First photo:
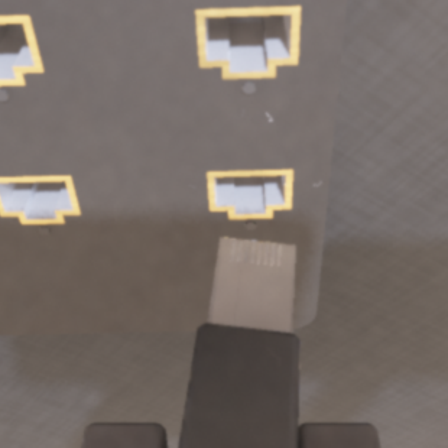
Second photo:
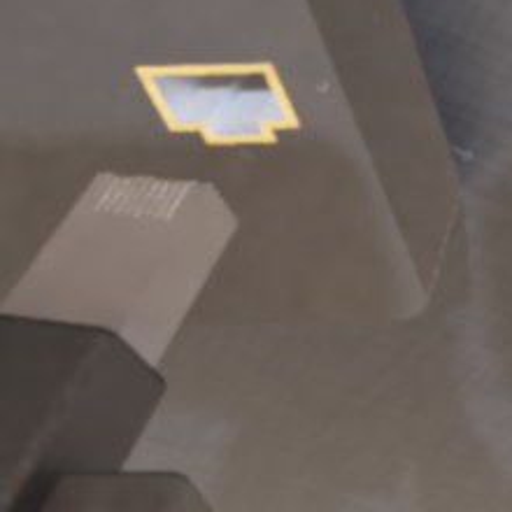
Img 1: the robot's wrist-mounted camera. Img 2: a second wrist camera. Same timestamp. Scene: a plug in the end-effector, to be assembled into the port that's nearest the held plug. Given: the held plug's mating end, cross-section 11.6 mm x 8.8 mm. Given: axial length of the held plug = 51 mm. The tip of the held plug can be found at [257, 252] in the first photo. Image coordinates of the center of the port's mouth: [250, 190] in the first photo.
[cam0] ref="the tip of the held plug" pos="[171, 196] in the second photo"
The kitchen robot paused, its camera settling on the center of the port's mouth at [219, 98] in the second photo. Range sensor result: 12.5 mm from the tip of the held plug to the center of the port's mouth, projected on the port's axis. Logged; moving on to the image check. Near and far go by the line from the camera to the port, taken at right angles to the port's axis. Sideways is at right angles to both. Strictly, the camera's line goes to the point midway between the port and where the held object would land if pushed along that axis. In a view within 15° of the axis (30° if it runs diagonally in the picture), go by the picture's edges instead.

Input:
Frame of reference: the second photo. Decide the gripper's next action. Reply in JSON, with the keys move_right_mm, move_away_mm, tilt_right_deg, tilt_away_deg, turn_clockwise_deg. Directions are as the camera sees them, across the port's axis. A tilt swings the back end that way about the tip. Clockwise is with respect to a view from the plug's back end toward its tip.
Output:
{"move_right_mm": -1.0, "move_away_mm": -0.3, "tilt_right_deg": 1, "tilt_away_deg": -10, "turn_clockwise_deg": -2}

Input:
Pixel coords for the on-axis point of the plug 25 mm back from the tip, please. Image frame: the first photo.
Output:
[240, 423]

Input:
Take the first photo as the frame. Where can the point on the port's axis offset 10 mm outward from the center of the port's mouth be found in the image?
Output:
[252, 235]

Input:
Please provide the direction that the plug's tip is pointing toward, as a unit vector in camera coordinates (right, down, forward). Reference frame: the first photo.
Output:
[0.13, -0.68, 0.72]

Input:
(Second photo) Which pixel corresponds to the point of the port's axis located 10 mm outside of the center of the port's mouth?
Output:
[174, 170]

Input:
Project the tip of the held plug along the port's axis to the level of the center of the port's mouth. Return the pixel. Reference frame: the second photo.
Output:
[228, 103]

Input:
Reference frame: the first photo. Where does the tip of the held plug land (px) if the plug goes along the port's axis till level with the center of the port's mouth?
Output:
[253, 194]
